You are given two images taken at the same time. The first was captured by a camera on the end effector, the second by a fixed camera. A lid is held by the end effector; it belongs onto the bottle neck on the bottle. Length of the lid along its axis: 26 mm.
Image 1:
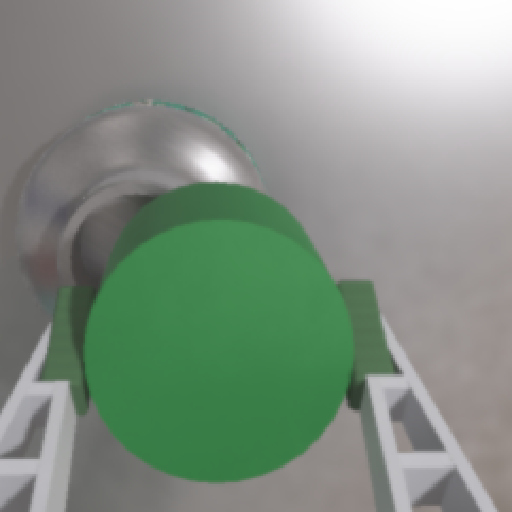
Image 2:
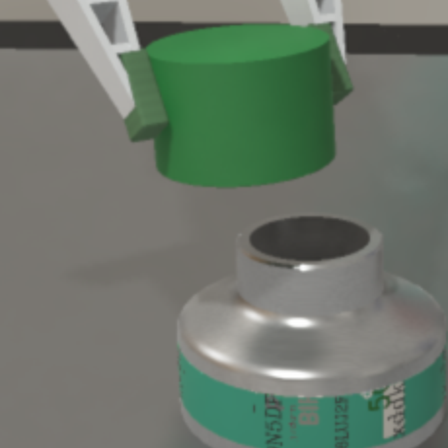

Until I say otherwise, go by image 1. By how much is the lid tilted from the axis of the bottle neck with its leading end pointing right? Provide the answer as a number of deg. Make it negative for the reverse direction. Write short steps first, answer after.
Leading end at [213, 287]
20 mm back along its center line: [217, 335]
If it were straight, that would be at [213, 330]
The difference has a component of 4.7 px right
At about 6.52 px/mm, that's 4.7 / 6.52 = 0.7 mm
Its tail end leans asin(0.7 / 20) = 2° that way, so its leading end points left
Answer: -2
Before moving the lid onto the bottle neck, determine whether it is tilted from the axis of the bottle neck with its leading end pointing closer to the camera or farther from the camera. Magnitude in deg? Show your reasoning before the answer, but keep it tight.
Leading end at [213, 287]
20 mm back along its center line: [217, 335]
If it were straight, that would be at [213, 330]
The difference has a component of 3.5 px farther from the camera
At about 6.46 px/mm, that's 3.5 / 6.46 = 0.5 mm
Its tail end leans asin(0.5 / 20) = 1° that way, so its leading end points closer to the camera
Answer: 1° closer
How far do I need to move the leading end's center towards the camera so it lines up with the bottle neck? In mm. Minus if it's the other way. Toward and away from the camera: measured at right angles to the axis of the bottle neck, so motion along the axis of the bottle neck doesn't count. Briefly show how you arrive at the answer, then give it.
Image 1: leading end at [213, 287], bottle neck at [135, 258]
Image 2: leading end at [246, 159], bottle neck at [309, 237]
Let g be the gap along the axis, d the offset away from image 1's camera, and s the offset to the right in image 1
s ≈ 16.0 mm
In image 1 it looks 0.1 mm out along the axis: 0.3 g + 0.94 d - 0.16 s = 0.1
In image 2 it looks 17.1 mm out along the axis: 0.93 g + 0.34 d - 0.13 s = 17.1
Solving: g = 22.2 mm, d = -4.2 mm
Answer: -4.2
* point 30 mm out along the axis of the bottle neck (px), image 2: [307, 111]
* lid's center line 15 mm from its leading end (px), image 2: [240, 92]
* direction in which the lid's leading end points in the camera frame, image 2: [0.07, 0.97, 0.24]
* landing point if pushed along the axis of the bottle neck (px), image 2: [249, 254]
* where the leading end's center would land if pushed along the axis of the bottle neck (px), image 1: [213, 252]
